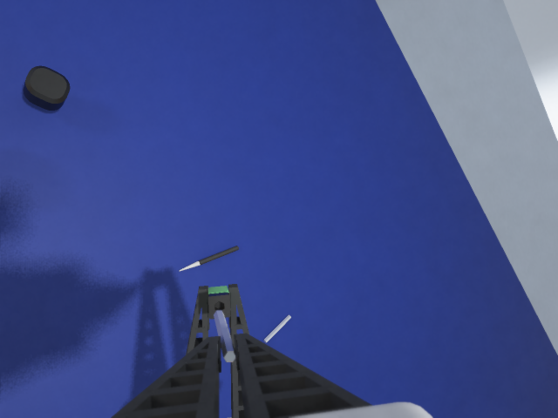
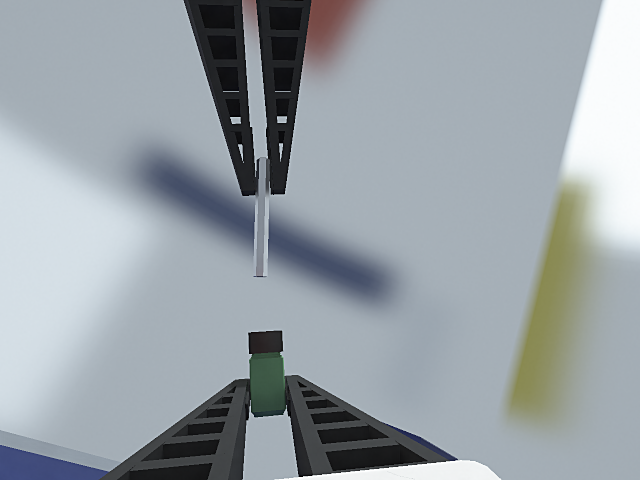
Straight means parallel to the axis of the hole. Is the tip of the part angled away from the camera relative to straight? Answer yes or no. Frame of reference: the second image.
yes
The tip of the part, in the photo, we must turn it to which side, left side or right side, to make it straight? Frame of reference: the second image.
right
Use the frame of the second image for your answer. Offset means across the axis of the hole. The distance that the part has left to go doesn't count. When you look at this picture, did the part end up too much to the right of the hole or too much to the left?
left
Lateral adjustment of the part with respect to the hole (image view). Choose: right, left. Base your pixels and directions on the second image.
Right
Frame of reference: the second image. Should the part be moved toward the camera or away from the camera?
toward the camera
